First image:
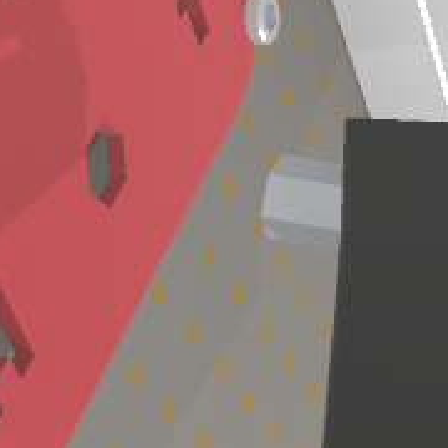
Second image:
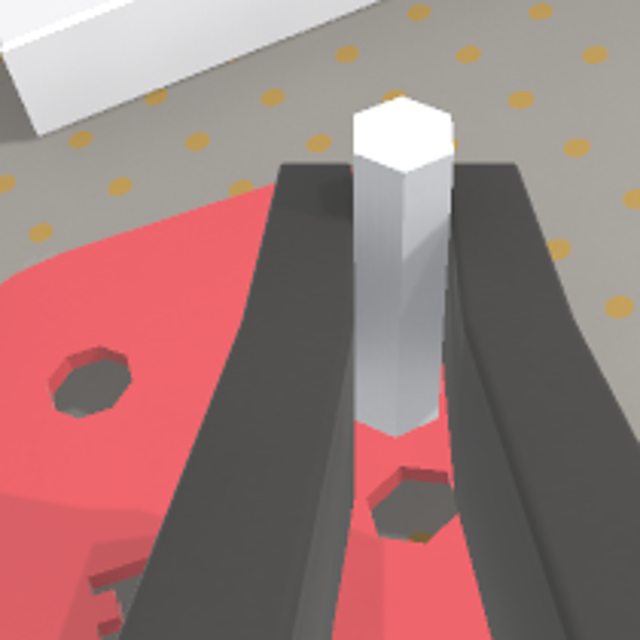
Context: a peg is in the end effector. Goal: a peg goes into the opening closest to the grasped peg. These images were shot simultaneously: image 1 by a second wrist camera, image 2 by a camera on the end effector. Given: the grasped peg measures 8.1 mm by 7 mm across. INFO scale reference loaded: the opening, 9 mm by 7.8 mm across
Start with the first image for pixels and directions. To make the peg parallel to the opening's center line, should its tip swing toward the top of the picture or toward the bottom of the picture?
down
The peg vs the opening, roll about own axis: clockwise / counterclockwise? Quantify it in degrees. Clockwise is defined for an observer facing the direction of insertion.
clockwise, 13.9 degrees
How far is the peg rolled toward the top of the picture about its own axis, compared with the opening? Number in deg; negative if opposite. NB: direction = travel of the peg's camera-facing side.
13.9
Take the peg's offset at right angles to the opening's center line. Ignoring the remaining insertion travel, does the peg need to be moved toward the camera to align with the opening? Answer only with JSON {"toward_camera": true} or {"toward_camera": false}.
{"toward_camera": false}
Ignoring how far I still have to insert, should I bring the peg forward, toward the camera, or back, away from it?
I should bring it back.
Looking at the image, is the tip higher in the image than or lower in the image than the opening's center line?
lower
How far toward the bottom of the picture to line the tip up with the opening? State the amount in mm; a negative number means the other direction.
-3.0
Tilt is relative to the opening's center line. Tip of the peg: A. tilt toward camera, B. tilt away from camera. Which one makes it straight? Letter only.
B
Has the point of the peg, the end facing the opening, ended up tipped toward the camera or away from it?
Toward the camera
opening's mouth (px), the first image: [106, 164]
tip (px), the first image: [274, 195]
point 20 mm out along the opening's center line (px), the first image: [289, 165]
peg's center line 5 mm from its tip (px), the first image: [324, 205]
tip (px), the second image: [394, 399]
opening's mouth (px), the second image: [413, 504]
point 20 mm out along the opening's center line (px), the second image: [371, 367]
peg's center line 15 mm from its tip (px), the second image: [398, 273]
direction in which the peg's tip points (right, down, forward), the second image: [0.00, 0.71, 0.70]
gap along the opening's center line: 19.4 mm
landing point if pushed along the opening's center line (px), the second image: [433, 530]
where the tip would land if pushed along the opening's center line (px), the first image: [96, 193]
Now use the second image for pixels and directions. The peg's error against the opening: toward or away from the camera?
Toward
